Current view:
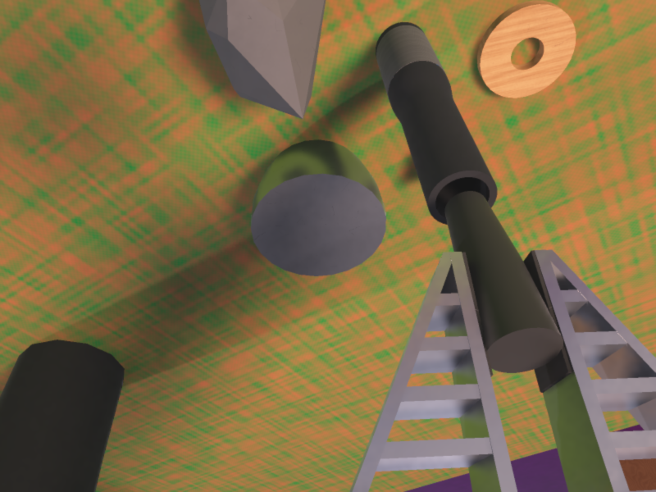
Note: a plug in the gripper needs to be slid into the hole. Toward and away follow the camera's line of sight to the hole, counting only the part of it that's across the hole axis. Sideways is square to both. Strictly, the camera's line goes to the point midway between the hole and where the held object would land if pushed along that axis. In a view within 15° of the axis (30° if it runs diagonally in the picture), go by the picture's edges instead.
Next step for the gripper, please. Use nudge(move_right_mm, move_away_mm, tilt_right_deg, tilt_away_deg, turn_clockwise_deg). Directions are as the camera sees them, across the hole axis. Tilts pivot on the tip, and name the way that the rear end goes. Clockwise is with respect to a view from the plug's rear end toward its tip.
nudge(0.1, 0.0, 0, 0, 0)

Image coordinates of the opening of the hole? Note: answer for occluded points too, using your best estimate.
(462,199)

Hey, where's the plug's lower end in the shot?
(465,207)

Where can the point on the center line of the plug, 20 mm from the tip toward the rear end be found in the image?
(487,261)

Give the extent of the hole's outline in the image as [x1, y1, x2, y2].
[435, 177, 489, 219]

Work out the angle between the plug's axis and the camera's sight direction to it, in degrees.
42.2

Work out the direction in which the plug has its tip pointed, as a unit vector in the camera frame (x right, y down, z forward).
[-0.05, -0.68, 0.73]

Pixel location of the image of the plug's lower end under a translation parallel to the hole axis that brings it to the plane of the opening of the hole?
(462,199)
